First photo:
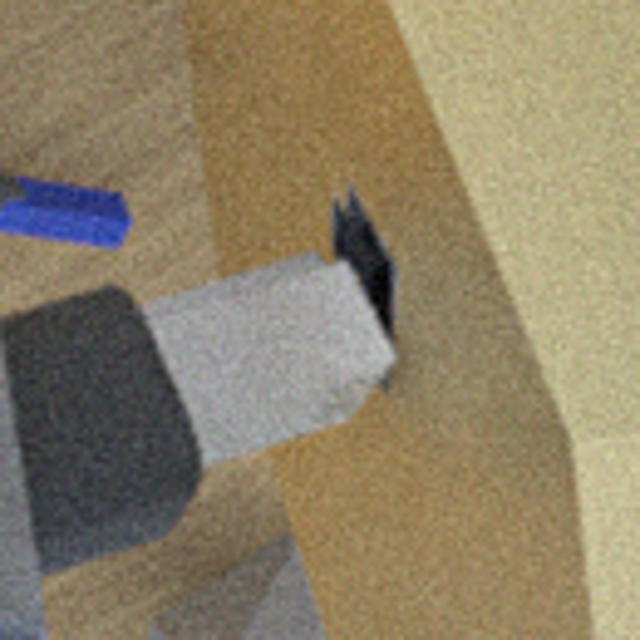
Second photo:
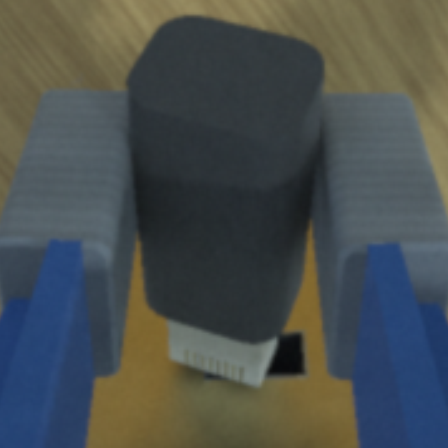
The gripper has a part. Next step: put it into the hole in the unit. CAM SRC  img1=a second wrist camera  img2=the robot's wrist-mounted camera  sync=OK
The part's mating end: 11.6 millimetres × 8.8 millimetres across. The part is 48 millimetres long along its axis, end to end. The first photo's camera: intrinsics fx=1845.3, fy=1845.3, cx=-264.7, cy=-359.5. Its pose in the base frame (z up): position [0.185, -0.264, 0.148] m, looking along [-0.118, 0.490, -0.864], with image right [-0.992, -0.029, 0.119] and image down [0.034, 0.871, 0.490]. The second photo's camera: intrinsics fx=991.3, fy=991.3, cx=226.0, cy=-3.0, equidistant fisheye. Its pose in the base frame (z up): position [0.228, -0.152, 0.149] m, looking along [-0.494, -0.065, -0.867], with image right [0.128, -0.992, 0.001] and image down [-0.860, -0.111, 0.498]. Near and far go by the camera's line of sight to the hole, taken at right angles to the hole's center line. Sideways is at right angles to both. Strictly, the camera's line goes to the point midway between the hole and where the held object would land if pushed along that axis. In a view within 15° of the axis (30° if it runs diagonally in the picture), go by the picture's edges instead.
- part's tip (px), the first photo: (349,340)
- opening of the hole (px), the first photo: (368,288)
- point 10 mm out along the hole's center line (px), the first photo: (221,316)
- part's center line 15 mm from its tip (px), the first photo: (145,407)
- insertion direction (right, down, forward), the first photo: [0.98, -0.17, 0.04]
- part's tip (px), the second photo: (223,353)
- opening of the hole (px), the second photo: (255,355)
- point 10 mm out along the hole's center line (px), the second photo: (254,302)
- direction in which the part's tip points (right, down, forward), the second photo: [-0.01, 0.78, 0.63]
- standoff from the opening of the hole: 1.4 mm
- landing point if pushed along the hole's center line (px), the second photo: (223,360)
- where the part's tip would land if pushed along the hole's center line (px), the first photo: (369,336)
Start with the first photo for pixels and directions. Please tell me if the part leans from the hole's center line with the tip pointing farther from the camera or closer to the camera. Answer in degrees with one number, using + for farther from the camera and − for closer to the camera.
7
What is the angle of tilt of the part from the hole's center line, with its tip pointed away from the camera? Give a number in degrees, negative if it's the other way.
7
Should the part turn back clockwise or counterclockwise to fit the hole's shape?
counterclockwise
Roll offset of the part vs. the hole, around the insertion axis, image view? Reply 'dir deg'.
cw 20
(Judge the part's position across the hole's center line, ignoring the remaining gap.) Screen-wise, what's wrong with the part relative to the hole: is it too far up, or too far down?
It's too far down on the screen.
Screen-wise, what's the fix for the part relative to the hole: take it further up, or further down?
Take it further up on the screen.
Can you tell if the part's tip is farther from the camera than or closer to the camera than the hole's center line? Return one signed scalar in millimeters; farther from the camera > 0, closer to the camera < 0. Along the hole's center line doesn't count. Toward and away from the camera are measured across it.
2.8
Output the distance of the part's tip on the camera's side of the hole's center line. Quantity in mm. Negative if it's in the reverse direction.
-2.8
